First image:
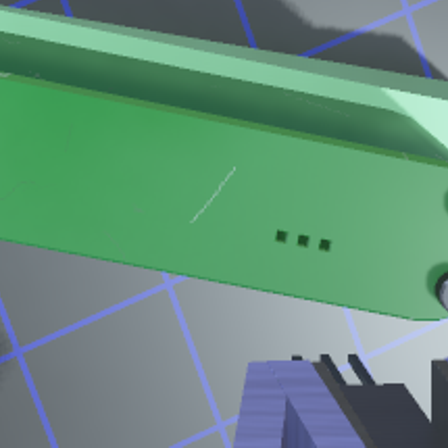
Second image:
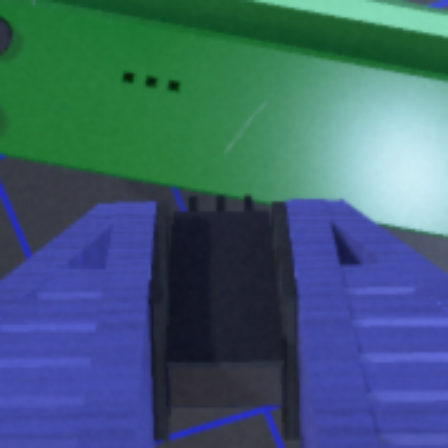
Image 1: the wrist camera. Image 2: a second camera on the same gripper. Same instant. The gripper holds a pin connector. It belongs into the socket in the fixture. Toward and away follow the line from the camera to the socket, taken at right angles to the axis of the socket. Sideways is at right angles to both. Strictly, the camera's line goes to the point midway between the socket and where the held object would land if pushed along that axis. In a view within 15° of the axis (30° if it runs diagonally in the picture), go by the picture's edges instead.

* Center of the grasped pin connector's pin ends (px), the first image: (324,358)
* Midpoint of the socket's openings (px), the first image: (303,241)
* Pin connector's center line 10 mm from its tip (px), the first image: (373,437)
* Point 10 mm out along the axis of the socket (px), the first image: (339,292)
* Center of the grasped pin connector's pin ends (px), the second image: (220,199)
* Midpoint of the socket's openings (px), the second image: (151,82)
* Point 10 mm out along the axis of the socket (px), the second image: (147,117)
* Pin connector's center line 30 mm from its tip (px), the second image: (225,382)
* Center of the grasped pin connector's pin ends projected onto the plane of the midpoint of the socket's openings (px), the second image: (218,102)
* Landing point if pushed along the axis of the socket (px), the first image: (239,220)

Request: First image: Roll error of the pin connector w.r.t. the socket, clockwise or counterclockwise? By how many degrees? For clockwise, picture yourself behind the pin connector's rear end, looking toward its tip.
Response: Counterclockwise, 12°

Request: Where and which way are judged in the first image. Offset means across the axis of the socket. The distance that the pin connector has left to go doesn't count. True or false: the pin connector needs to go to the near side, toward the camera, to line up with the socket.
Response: False

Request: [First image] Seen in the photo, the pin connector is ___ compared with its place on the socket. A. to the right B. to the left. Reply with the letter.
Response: B

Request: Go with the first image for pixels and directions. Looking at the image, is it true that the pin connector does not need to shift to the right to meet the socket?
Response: No
